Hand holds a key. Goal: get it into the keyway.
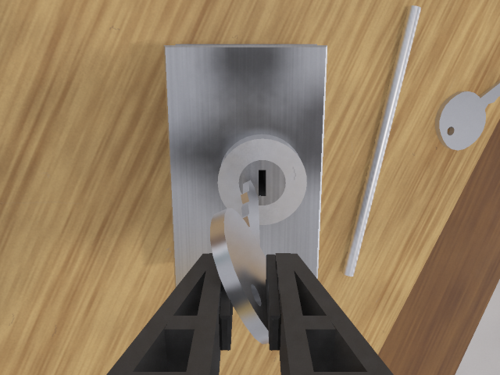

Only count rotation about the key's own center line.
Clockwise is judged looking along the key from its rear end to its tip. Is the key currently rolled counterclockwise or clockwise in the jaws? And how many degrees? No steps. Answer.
counterclockwise, 27°
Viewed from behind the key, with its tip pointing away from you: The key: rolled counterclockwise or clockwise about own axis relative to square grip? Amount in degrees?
counterclockwise, 27°
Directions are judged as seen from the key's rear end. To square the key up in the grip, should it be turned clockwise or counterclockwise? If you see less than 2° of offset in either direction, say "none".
clockwise
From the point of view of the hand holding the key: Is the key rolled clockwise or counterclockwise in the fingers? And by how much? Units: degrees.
counterclockwise, 27°
